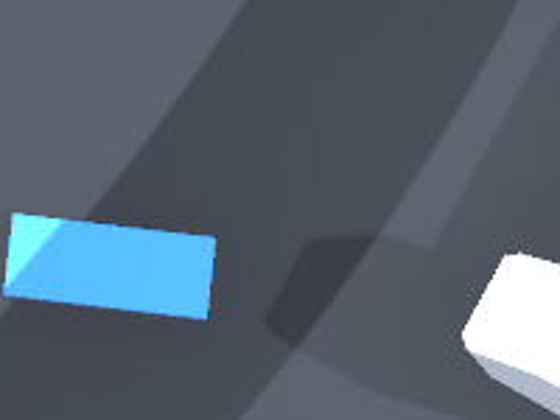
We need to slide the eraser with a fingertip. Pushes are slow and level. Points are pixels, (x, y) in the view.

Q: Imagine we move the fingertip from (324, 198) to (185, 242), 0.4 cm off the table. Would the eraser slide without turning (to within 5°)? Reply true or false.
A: true
